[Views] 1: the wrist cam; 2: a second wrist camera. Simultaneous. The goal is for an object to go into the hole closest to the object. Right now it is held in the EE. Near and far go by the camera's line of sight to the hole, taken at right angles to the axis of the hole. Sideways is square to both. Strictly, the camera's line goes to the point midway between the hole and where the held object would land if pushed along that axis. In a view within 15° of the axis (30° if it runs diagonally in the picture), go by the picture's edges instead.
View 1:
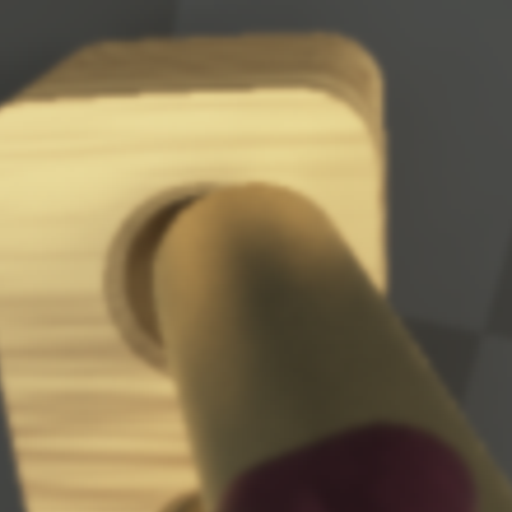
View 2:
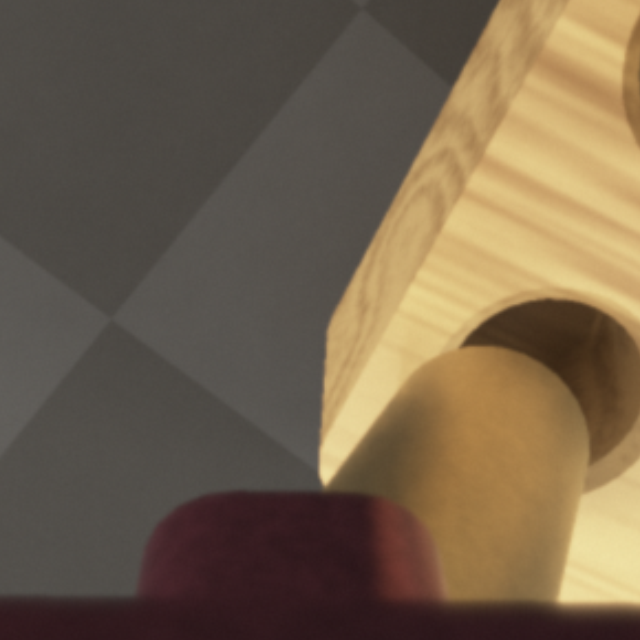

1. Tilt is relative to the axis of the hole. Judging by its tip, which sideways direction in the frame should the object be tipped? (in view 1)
Right

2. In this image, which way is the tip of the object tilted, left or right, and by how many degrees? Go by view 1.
Left, 16 degrees

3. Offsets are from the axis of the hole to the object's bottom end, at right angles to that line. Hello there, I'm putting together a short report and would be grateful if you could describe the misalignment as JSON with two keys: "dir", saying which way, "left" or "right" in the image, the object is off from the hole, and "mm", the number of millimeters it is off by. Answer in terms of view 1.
{"dir": "right", "mm": 4}

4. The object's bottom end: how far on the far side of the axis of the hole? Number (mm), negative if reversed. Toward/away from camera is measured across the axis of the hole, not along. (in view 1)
-7

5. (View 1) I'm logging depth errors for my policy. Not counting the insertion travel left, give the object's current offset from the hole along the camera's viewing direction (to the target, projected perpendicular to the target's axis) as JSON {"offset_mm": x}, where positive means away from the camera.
{"offset_mm": -7}

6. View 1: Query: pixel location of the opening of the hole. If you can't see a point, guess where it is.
(211, 289)

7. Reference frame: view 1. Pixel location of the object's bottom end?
(251, 277)

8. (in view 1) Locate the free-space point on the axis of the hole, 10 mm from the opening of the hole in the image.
(197, 325)

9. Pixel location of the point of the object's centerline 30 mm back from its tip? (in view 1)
(309, 411)

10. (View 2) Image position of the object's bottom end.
(484, 445)

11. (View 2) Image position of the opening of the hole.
(546, 399)

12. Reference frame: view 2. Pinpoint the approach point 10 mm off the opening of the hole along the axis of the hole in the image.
(559, 442)

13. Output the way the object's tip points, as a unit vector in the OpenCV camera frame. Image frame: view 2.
[0.30, -0.32, 0.90]

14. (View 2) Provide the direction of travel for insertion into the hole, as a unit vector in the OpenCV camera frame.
[0.05, -0.47, 0.88]

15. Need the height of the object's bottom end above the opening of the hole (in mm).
8 mm

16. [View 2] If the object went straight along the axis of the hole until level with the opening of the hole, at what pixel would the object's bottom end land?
(477, 411)

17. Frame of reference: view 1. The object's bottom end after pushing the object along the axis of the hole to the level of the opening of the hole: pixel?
(259, 250)

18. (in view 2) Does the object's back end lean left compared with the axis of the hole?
yes

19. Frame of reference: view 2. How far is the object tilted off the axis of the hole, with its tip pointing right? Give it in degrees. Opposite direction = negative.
11
